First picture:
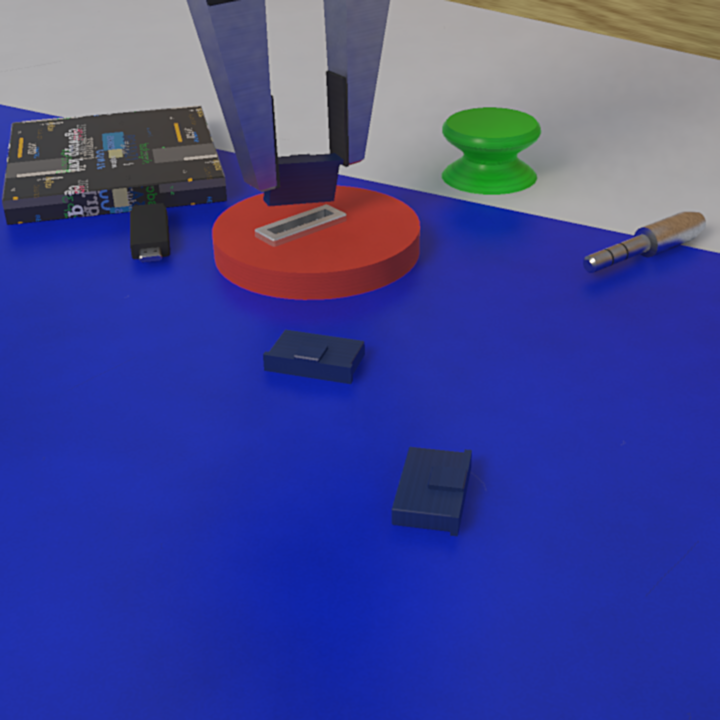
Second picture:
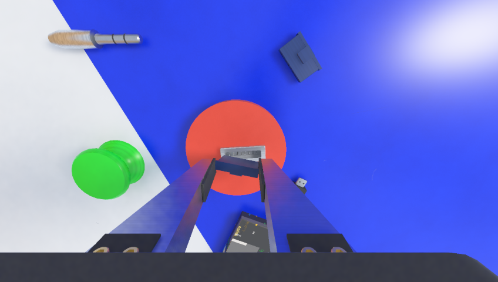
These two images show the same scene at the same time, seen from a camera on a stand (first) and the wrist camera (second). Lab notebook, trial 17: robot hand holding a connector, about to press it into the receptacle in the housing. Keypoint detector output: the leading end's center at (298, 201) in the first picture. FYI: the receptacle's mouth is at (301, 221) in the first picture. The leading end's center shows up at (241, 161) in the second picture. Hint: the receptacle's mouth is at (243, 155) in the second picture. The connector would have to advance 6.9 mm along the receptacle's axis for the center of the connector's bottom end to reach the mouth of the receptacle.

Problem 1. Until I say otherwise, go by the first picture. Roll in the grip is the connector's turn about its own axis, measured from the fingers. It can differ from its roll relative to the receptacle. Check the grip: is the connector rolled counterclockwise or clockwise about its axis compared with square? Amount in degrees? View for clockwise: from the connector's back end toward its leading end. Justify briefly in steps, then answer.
Across its leading end, its midline runs from (265, 203) to (331, 198)
Square in the fingers, that would run from (267, 206) to (328, 195)
So it's rolled about 9° clockwise
Answer: clockwise, 9 degrees
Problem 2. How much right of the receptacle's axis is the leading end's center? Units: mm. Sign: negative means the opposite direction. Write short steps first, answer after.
Leading end at (298, 201), receptacle at (301, 221)
Gap along the axis ≈ 6.9 mm
Pushed straight in, it lands at (299, 218)
Its miss has a component of 1.2 px left
Scale that way ≈ 2.7 px/mm
Offset = 1.2 / 2.7 = 0.4 mm
Answer: -0.4
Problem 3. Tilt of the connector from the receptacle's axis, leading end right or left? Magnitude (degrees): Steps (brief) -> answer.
Leading end at (298, 201)
10 mm back along its center line: (302, 176)
If it were straight, that would be at (297, 175)
The difference has a component of 4.8 px right
At about 2.75 px/mm, that's 4.8 / 2.75 = 1.7 mm
Its back end leans asin(1.7 / 10) = 10° that way, so its leading end points left
Answer: left, 10 degrees
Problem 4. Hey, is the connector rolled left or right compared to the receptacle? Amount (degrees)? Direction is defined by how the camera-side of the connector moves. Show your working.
Across its leading end, its midline runs from (265, 203) to (331, 198)
Matched to the receptacle, that would run from (269, 207) to (327, 195)
So it's rolled about 13° left
Answer: left, 13 degrees
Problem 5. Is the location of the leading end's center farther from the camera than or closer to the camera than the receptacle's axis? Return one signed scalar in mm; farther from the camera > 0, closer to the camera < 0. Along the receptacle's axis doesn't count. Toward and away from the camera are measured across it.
2.8
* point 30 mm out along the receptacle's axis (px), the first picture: (297, 143)
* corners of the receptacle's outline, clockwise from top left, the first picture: (266, 229), (325, 208), (335, 213), (275, 234)
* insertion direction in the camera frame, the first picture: [0.02, 0.85, 0.53]
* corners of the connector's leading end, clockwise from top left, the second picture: (223, 154), (260, 161), (258, 169), (222, 161)
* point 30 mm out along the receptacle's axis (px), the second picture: (240, 173)
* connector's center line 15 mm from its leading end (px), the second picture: (236, 168)
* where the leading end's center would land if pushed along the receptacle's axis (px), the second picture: (241, 158)
